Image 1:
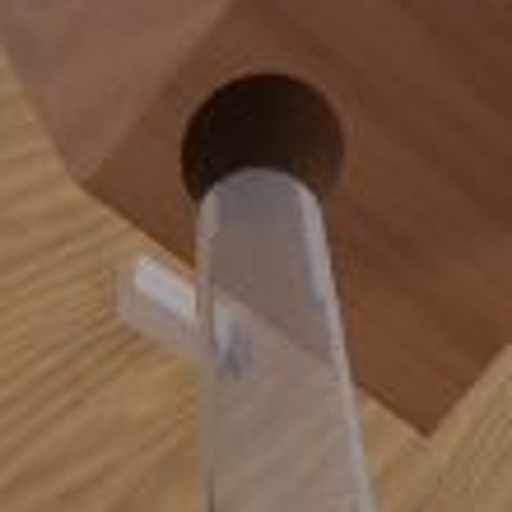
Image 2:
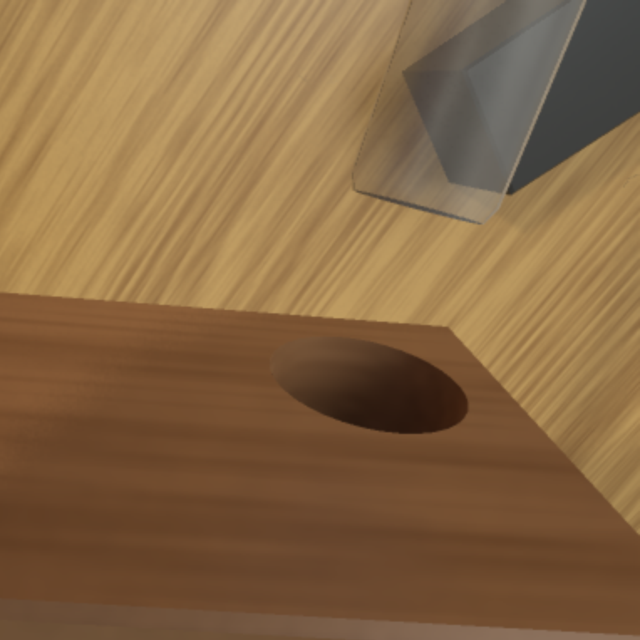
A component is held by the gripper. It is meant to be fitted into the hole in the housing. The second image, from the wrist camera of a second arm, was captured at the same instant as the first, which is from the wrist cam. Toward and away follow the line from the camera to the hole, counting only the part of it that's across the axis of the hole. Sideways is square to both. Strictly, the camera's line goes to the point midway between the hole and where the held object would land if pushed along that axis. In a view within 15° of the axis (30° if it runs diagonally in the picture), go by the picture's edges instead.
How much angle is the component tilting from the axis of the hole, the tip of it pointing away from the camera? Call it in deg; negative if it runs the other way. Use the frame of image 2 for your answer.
-12
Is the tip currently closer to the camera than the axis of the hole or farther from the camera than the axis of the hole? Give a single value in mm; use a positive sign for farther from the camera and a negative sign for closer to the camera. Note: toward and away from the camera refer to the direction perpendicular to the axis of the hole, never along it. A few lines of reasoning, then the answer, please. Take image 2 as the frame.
Image 2: tip at [416, 206], hole at [366, 380]
Image 1: tip at [258, 224], hole at [262, 154]
Let g be the gap along the axis, d the offset away from image 2's camera, and s the offset to the right in image 2
s ≈ -0.2 mm
In image 2 it looks 10.8 mm out along the axis: 0.9 g + 0.44 d = 10.8
In image 1 it looks -3.3 mm across the axis (right is positive): -0.97 d + 0.23 s = -3.3
Solving: g = 10.4 mm, d = 3.4 mm
Final answer: 3.4
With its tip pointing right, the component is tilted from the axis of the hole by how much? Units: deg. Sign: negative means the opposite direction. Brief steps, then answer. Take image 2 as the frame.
Tip at [416, 206]
10 mm back along its center line: [484, 28]
If it were straight, that would be at [472, 23]
The difference has a component of 13.1 px right
At about 19.64 px/mm, that's 13.1 / 19.64 = 0.7 mm
Its tail end leans asin(0.7 / 10) = 4° that way, so its tip points left
Final answer: -4
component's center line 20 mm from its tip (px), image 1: [270, 344]
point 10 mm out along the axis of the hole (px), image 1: [299, 197]
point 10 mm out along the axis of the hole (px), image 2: [413, 228]
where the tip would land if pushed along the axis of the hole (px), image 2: [370, 358]
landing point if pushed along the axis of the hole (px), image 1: [223, 177]
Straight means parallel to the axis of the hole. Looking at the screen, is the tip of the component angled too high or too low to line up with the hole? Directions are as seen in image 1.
Too high
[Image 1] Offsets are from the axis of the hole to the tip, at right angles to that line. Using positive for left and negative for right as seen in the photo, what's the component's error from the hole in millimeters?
+2.9 mm
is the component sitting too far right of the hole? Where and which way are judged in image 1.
no
